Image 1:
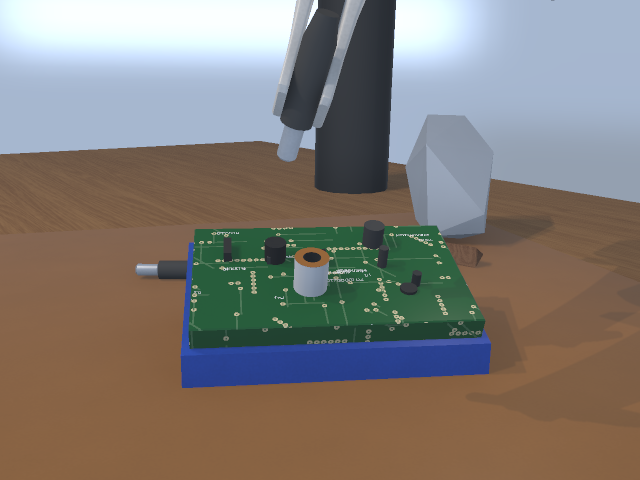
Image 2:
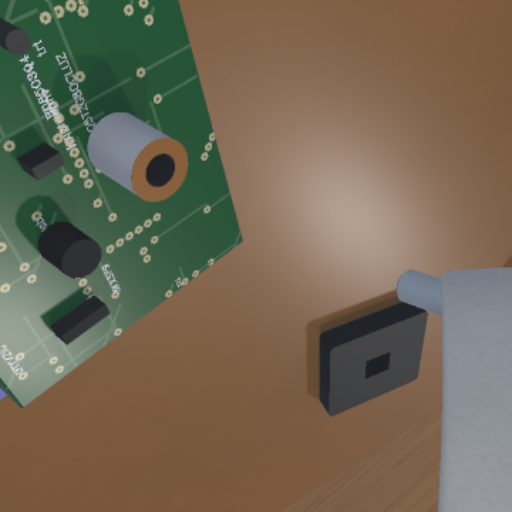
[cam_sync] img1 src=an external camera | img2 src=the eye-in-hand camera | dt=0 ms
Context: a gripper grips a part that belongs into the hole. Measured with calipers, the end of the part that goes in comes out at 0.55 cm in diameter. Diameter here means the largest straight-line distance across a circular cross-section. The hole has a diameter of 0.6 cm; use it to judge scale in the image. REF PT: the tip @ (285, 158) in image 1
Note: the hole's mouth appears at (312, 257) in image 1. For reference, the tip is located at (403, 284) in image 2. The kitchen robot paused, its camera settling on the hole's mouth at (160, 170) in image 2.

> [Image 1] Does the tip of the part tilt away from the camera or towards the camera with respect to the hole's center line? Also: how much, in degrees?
1° away
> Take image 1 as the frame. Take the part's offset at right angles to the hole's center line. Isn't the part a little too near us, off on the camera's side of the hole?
Yes
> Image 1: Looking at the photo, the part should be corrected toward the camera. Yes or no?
No
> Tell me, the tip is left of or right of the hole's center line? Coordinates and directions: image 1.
Left
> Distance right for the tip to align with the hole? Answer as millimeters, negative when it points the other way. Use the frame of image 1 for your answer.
9.3
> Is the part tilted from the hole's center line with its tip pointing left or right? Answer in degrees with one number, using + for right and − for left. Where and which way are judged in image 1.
-13
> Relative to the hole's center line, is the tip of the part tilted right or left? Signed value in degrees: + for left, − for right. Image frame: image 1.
13
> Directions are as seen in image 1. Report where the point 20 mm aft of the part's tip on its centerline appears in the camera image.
(305, 91)
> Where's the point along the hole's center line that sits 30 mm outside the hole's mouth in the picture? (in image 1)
(317, 175)
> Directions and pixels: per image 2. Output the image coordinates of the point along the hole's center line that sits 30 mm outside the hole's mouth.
(286, 248)
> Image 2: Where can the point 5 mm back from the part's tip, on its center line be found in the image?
(428, 292)
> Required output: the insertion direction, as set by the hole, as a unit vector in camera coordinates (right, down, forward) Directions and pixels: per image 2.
[-0.77, -0.48, 0.42]
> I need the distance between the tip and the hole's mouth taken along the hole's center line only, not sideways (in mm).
42.2
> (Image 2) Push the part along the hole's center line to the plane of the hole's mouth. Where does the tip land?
(230, 181)
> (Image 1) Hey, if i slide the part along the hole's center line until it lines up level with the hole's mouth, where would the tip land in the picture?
(281, 281)
